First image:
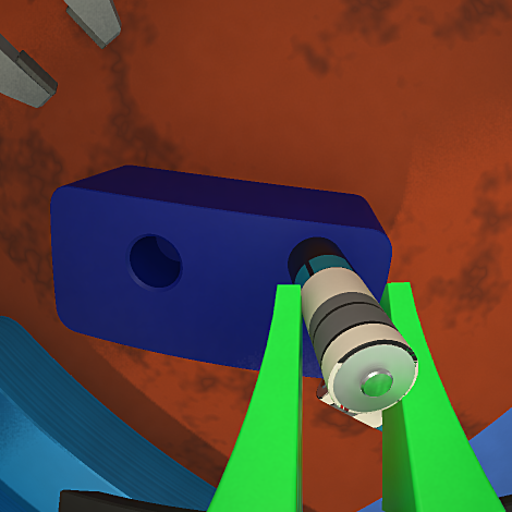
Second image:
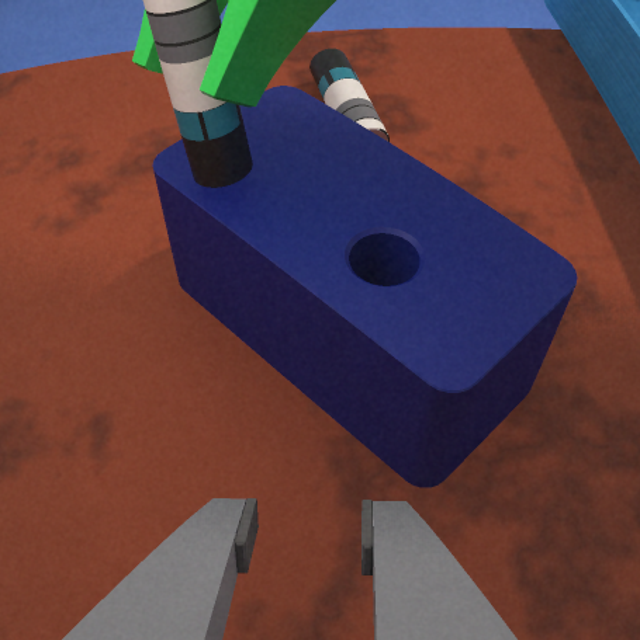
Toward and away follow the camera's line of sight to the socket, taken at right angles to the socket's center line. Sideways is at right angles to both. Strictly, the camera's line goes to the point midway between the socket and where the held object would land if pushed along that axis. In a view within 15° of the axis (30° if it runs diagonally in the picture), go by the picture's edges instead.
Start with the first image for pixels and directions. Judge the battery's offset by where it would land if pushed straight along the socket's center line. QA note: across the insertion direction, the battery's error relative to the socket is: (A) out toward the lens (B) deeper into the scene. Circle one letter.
A

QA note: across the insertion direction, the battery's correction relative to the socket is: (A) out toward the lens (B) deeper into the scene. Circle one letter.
B

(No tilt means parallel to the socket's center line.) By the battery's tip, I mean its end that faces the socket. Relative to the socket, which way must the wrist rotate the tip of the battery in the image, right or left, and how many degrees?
Right, 9 degrees

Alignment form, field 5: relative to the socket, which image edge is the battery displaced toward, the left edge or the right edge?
Right edge

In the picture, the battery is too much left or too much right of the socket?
Too much right

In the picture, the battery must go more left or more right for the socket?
More left
